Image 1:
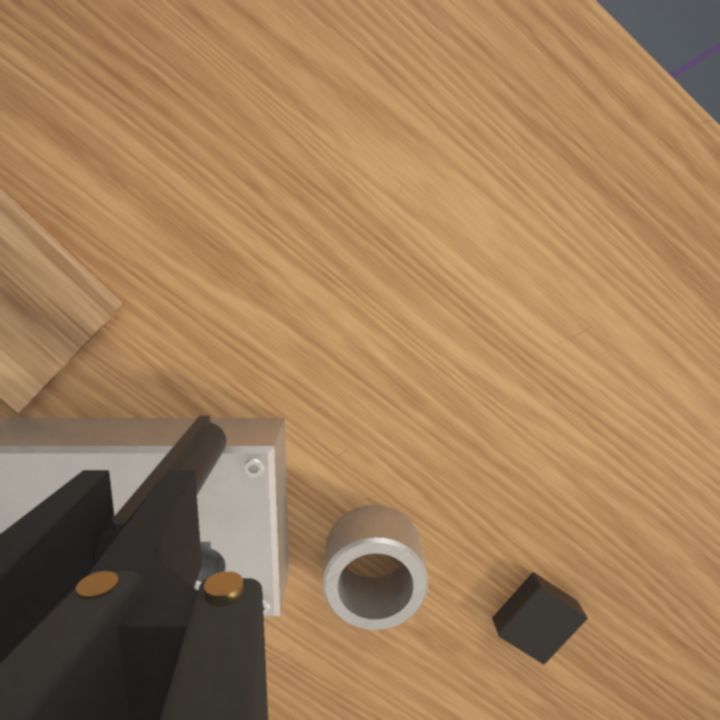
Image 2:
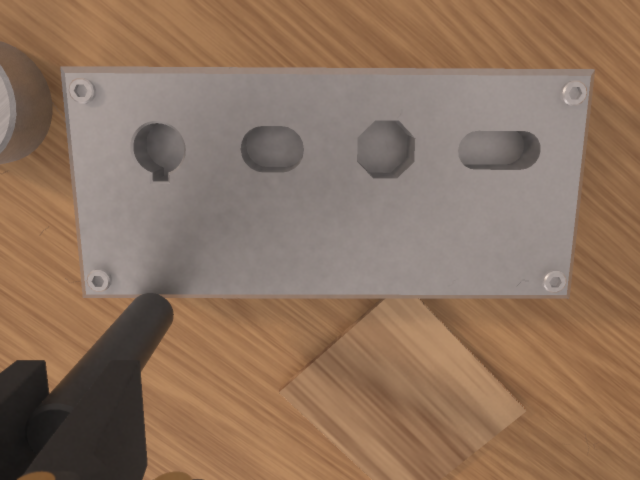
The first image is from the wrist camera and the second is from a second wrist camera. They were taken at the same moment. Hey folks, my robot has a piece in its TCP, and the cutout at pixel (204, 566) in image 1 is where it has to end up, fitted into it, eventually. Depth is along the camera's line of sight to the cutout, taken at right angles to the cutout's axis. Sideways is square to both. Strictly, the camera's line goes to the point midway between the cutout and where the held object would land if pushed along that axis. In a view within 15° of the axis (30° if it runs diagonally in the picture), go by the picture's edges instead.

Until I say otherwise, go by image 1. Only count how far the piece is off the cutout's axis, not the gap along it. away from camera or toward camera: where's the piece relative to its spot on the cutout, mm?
toward camera, 38 mm
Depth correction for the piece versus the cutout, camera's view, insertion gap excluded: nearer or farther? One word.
farther
